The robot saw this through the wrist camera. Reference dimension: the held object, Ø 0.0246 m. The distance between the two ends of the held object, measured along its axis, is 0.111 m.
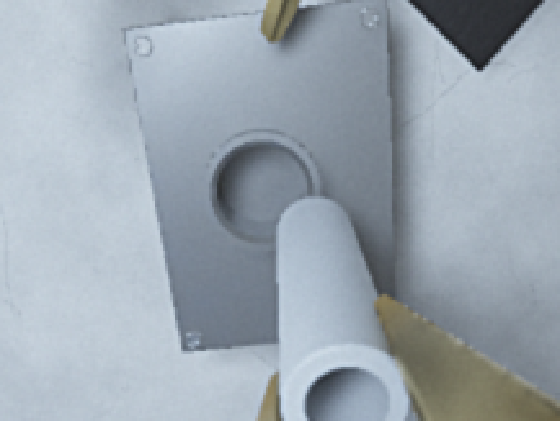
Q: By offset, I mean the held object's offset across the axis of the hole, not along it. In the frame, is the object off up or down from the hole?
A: down
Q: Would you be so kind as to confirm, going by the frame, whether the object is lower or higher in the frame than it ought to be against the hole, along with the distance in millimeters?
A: Lower, 12 mm
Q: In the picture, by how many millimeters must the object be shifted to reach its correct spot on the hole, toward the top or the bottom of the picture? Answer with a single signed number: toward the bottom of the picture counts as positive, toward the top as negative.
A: -12 mm
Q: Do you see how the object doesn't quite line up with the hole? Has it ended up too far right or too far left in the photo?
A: It's ended up too far right.
